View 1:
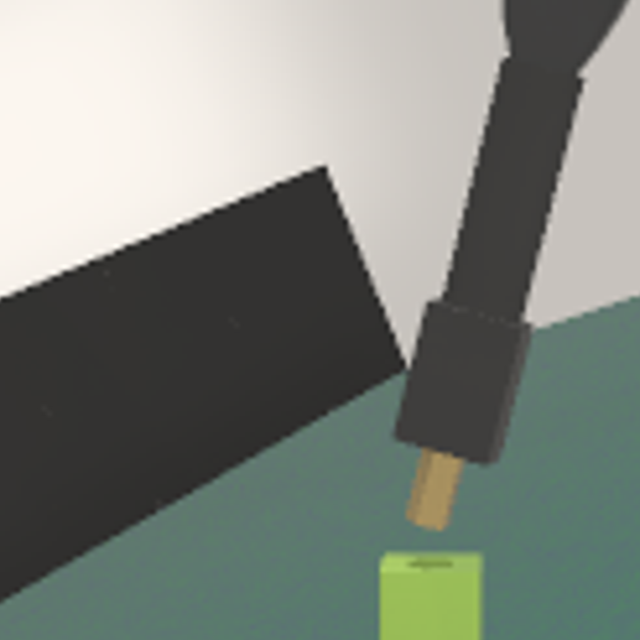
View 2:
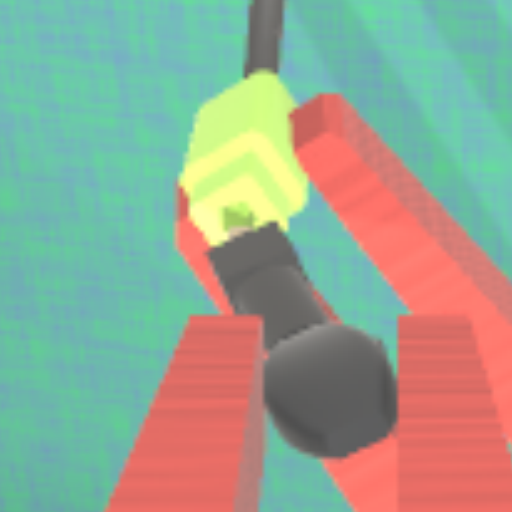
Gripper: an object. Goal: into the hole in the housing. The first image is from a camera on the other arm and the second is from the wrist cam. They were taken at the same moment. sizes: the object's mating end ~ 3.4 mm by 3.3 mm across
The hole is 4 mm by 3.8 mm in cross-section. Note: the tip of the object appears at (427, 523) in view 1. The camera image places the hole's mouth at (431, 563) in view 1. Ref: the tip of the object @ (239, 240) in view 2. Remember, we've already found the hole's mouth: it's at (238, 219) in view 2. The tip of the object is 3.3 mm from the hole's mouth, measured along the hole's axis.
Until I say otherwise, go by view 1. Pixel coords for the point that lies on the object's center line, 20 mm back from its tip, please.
(491, 270)

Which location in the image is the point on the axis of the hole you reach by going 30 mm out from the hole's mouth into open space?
(428, 171)

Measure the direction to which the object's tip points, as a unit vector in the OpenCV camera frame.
[-0.25, 0.95, 0.20]

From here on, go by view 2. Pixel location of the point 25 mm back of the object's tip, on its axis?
(282, 311)

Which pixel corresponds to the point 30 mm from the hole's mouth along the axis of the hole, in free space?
(215, 340)

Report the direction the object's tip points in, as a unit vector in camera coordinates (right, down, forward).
[-0.23, -0.24, 0.94]

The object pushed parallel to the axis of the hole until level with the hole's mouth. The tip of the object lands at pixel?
(241, 227)

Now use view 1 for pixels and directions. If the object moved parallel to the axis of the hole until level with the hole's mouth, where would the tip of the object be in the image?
(427, 566)

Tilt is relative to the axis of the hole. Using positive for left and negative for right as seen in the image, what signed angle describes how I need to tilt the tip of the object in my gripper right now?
-14°

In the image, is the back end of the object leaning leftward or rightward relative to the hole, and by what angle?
Rightward, 14°

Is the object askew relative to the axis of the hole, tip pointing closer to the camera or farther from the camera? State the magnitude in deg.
2 degrees farther

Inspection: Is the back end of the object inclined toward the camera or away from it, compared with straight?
The back end is inclined 2° toward the camera.

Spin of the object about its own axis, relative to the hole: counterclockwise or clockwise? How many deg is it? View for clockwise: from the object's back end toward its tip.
Unclear from this view: probably between 34 degrees clockwise and 3 degrees counterclockwise. I'd look again from closer, or from another side.

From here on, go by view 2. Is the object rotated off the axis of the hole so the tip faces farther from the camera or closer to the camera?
farther

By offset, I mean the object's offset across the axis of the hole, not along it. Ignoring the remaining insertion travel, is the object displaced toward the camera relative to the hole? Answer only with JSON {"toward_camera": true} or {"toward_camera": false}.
{"toward_camera": false}

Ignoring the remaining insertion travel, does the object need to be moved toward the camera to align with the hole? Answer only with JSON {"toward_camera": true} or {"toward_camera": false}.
{"toward_camera": true}
